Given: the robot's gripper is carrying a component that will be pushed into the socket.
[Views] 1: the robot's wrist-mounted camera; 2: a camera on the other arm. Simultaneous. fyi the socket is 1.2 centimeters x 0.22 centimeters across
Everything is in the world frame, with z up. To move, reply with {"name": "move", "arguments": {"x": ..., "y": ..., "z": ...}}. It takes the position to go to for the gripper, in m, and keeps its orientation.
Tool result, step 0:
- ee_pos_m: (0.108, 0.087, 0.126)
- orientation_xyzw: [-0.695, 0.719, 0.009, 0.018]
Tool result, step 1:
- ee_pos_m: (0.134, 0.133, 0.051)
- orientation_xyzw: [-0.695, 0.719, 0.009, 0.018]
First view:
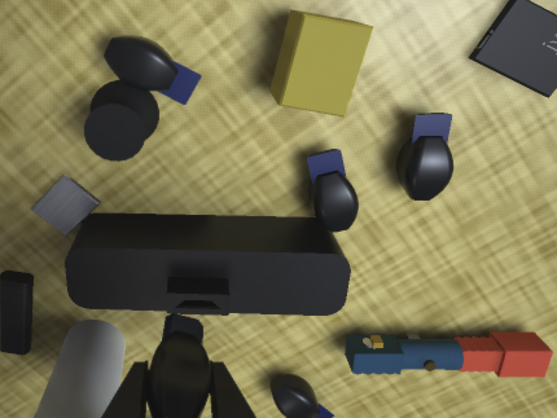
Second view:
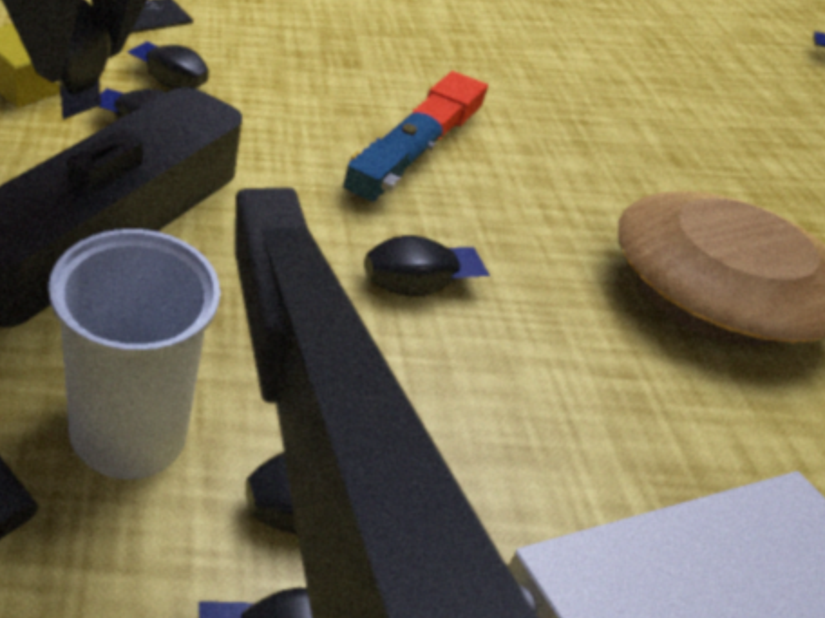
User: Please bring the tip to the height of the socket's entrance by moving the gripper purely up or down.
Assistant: {"name": "move", "arguments": {"x": 0.134, "y": 0.133, "z": 0.041}}
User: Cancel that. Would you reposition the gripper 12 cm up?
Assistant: {"name": "move", "arguments": {"x": 0.134, "y": 0.133, "z": 0.171}}
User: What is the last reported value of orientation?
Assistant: [-0.695, 0.719, 0.009, 0.018]
